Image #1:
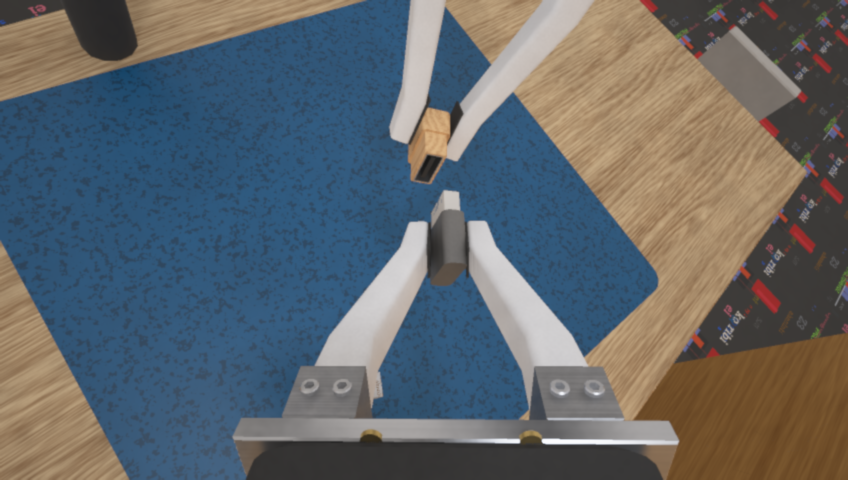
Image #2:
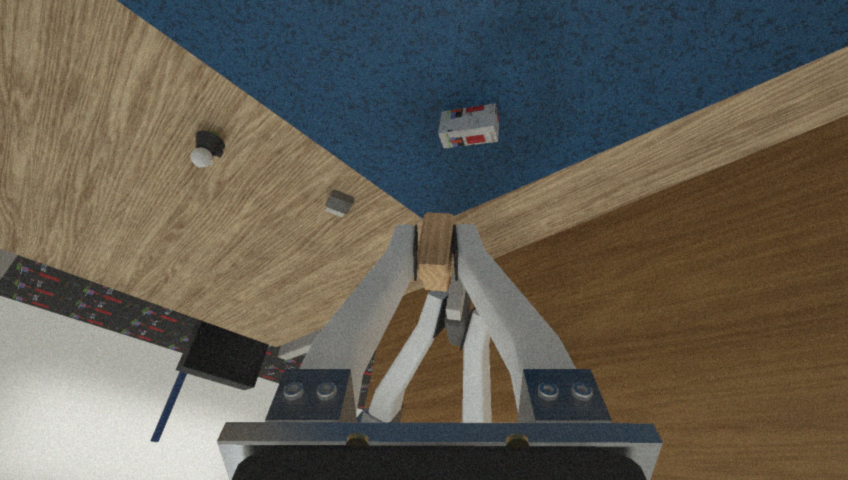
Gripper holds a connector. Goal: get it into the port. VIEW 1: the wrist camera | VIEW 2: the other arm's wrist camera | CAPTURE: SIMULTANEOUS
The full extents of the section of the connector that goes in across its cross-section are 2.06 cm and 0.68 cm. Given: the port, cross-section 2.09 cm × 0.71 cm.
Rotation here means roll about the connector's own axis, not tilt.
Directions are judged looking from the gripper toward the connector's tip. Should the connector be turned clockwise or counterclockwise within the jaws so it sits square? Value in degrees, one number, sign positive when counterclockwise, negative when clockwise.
+17
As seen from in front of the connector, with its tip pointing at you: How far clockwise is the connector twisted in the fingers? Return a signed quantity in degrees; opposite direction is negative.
-17
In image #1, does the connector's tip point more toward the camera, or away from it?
away
